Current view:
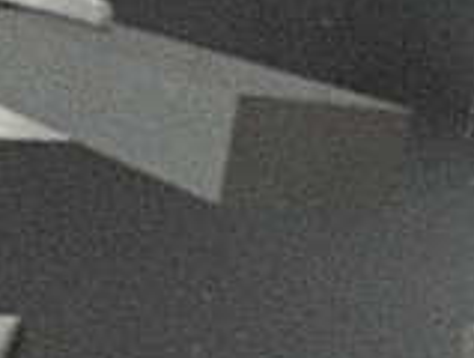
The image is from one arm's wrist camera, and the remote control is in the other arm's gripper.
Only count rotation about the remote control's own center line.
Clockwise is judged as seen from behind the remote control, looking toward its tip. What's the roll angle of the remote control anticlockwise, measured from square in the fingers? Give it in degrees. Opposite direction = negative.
-2
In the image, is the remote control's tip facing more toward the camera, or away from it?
Toward
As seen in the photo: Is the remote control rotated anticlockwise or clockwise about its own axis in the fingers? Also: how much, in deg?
2° anticlockwise
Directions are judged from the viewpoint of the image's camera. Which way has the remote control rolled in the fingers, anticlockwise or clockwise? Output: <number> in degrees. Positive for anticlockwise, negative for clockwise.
2
